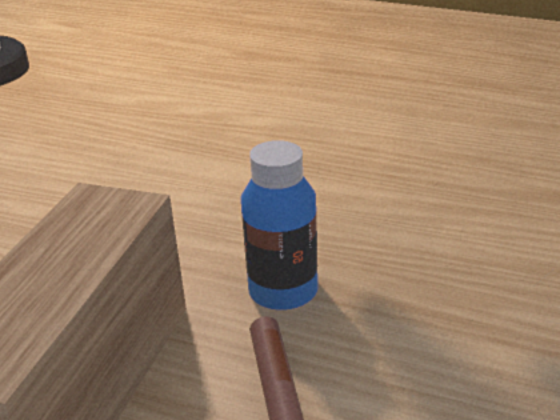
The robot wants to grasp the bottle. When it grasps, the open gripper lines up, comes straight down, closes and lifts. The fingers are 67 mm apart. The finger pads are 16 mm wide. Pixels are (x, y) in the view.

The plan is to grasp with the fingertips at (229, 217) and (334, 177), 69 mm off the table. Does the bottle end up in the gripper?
Yes
